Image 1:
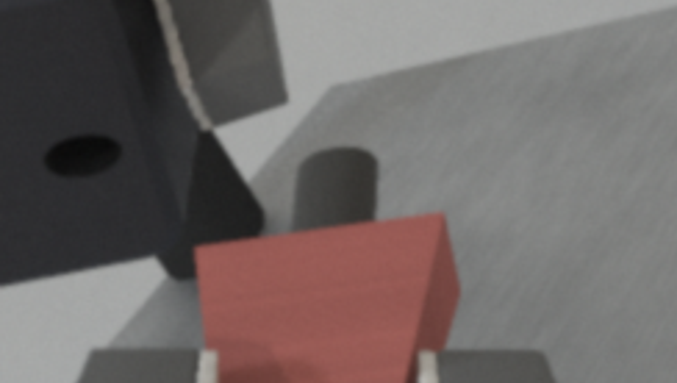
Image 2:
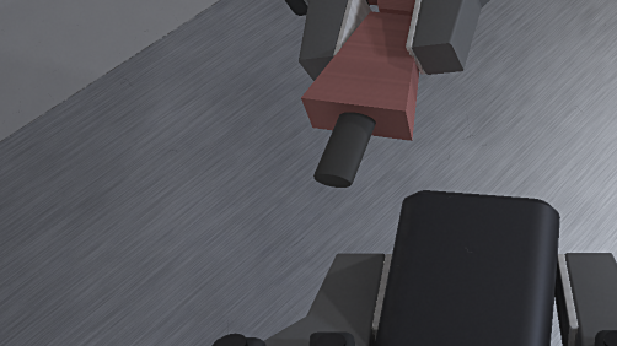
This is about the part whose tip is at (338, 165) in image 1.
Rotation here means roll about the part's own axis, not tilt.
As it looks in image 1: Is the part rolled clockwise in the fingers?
No
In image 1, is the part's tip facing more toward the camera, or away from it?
Away
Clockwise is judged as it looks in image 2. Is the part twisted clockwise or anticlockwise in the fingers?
Clockwise
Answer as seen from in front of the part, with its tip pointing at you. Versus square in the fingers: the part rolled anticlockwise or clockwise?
Clockwise
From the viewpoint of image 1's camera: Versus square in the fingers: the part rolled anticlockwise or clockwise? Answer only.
Anticlockwise
